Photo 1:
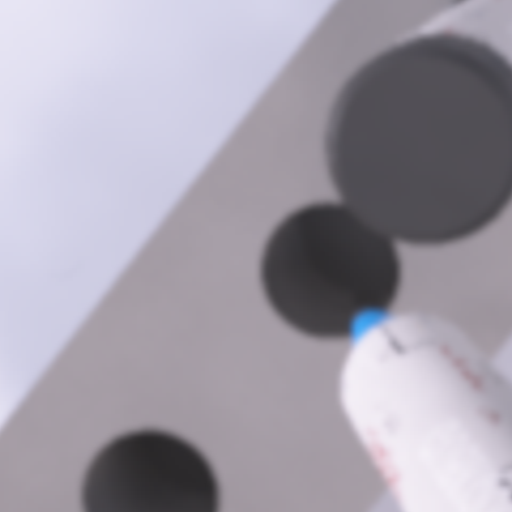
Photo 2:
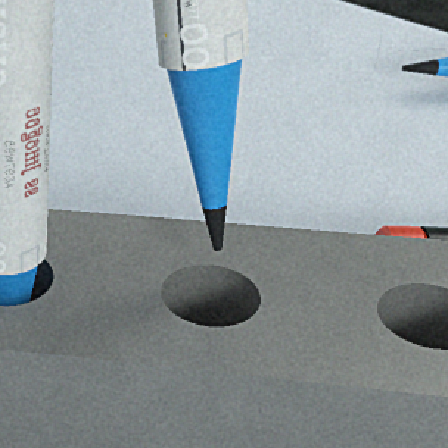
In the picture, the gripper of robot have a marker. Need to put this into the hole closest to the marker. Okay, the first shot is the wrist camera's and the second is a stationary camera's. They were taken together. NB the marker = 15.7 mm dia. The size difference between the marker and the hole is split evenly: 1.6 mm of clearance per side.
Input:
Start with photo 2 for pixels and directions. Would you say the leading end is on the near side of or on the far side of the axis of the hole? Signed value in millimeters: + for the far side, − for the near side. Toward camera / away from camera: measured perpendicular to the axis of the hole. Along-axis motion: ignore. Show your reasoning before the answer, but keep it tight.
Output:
Photo 2: leading end at [217, 249], hole at [210, 294]
Photo 1: leading end at [360, 314], hole at [330, 271]
Let g be the gap along the axis, d the offset away from photo 2's camera, and s the offset to the right in photo 2
s ≈ 0.0 mm
In photo 2 it looks 8.9 mm out along the axis: 0.78 g + 0.63 d = 8.9
In photo 1 it looks 6.6 mm across the axis (right is positive): 1.0 d - 0.07 s = 6.6
Solving: g = 6.1 mm, d = 6.6 mm
Answer: 6.6
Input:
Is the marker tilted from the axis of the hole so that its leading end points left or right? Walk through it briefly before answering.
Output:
Leading end at [217, 249]
30 mm back along its center line: [206, 98]
If it were straight, that would be at [239, 113]
The difference has a component of 35.7 px left
At about 5.77 px/mm, that's 35.7 / 5.77 = 6.2 mm
Its back end leans asin(6.2 / 30) = 12° that way, so its leading end points right
Answer: Right
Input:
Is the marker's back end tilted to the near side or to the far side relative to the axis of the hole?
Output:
Far side
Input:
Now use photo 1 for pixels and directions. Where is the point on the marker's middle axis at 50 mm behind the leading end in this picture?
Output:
[434, 411]
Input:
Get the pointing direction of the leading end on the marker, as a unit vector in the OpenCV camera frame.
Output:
[-0.30, -0.09, 0.95]
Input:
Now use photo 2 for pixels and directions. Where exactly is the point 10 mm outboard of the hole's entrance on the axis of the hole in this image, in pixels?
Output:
[217, 253]
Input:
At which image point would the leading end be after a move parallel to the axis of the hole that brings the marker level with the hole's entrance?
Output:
[213, 274]
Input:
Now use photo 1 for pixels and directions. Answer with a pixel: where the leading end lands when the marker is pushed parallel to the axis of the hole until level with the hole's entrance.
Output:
[367, 304]
